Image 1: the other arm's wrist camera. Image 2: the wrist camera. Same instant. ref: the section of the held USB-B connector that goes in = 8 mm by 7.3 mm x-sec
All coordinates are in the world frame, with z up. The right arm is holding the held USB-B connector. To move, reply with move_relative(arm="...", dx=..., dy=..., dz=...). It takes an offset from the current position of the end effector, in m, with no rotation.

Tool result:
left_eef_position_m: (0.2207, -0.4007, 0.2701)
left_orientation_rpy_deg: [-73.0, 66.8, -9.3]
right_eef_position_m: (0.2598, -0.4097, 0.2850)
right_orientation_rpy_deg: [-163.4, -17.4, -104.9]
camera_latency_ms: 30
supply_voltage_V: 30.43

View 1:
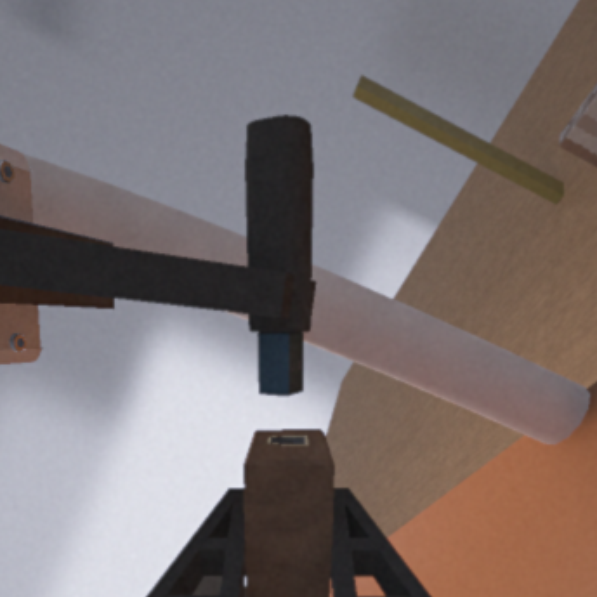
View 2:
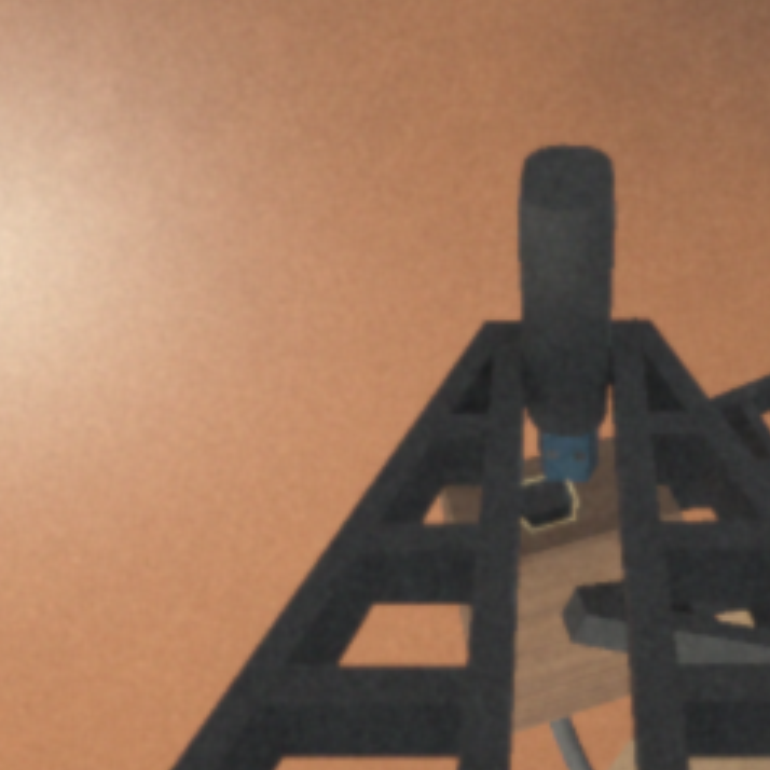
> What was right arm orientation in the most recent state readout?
[-163.4, -17.4, -104.9]
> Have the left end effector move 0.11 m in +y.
move_relative(arm="left", dx=0.0000, dy=0.1100, dz=0.0000)
